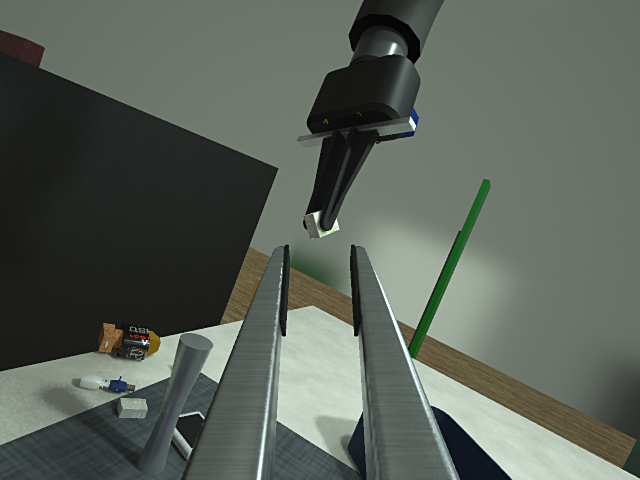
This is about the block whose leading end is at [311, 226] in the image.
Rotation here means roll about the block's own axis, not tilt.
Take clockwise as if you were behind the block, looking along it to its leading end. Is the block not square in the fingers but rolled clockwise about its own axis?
yes
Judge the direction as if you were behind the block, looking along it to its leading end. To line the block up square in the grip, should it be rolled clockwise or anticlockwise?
anticlockwise
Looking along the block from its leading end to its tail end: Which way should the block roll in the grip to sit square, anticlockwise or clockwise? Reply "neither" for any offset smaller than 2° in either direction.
clockwise
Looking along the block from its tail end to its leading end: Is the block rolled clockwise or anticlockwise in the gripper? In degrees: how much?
clockwise, 9°
